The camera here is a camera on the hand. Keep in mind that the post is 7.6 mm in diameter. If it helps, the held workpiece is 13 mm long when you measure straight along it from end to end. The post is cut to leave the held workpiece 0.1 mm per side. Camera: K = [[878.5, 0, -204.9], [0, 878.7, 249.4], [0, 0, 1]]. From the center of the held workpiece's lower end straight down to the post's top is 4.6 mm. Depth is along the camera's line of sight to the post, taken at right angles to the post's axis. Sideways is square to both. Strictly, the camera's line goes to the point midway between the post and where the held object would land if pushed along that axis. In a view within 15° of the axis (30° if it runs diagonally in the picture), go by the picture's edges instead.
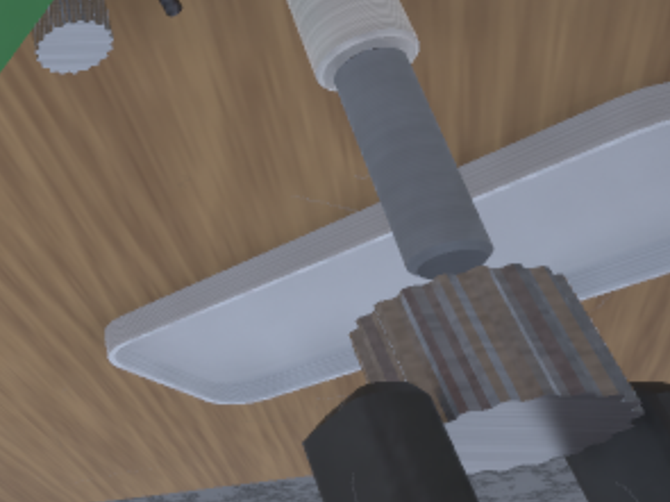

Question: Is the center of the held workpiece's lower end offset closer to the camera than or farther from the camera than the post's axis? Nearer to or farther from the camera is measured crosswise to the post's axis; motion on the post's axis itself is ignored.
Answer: farther
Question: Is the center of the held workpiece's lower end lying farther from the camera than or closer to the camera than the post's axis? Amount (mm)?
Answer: 1.8 mm farther
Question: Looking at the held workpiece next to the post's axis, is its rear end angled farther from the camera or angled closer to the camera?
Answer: closer
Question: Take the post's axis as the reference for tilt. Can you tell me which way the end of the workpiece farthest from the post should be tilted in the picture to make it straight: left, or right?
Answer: Left
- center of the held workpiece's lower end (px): (453, 315)
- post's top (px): (451, 264)
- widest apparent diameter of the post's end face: 73 px
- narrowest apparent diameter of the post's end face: 25 px
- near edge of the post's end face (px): (446, 252)
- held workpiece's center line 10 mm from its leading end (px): (499, 406)
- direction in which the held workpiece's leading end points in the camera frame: [0.00, -0.82, 0.58]
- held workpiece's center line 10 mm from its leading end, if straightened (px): (491, 408)
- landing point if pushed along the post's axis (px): (437, 276)
